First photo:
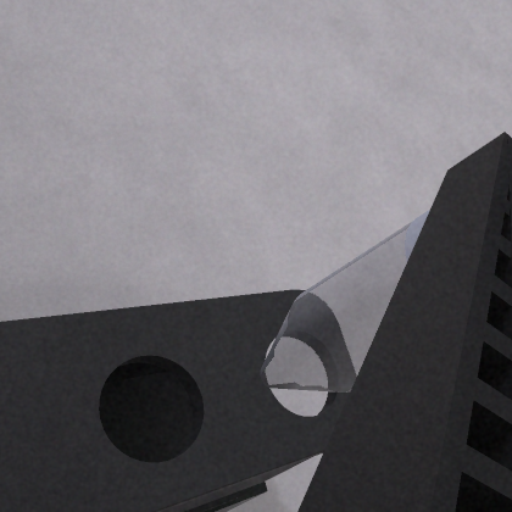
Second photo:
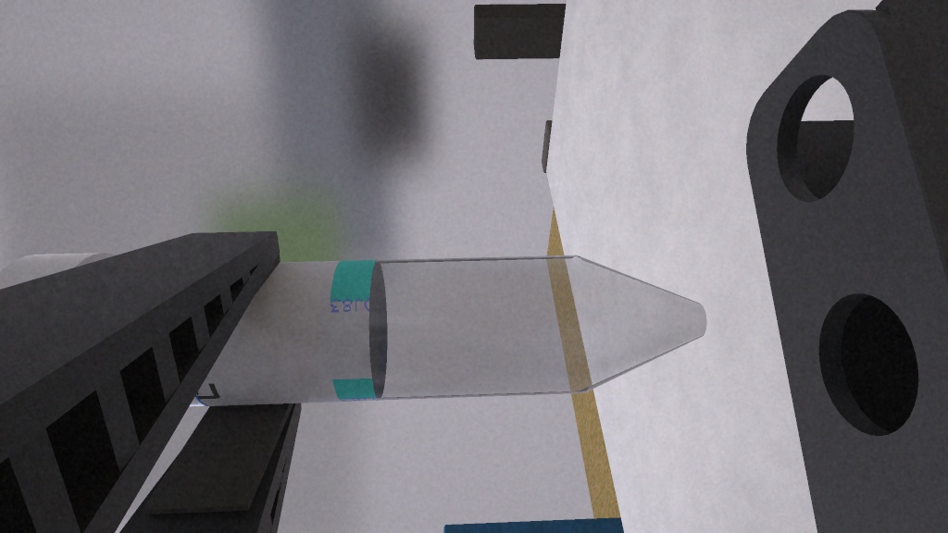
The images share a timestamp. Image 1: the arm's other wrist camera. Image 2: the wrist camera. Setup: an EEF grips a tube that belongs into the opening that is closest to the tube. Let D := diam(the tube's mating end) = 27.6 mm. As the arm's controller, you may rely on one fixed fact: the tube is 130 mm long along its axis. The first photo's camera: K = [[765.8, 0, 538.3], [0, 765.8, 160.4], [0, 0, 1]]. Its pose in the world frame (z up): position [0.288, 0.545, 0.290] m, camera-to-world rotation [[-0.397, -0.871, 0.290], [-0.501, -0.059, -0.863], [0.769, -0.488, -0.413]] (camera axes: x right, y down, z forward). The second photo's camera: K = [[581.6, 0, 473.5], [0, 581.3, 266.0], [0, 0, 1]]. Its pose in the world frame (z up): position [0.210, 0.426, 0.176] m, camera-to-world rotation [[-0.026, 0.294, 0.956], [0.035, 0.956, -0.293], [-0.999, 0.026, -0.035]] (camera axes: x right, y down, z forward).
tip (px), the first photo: [271, 375]
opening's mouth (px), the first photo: [154, 407]
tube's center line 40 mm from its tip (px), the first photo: [375, 313]
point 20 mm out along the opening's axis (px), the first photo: [197, 380]
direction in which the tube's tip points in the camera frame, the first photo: [-0.77, 0.49, 0.41]
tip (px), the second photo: [699, 319]
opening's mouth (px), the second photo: [862, 363]
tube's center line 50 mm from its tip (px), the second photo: [452, 327]
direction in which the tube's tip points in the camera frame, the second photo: [1.00, -0.03, 0.04]
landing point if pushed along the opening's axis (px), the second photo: [874, 314]
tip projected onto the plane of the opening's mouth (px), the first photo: [190, 423]
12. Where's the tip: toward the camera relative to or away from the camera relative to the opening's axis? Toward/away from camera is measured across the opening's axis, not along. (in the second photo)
toward
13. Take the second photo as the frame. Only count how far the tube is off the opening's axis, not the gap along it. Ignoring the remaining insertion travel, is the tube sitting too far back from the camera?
No.
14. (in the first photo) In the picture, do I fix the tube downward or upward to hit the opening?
Fix it upward in the picture.
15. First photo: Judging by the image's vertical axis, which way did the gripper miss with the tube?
Down
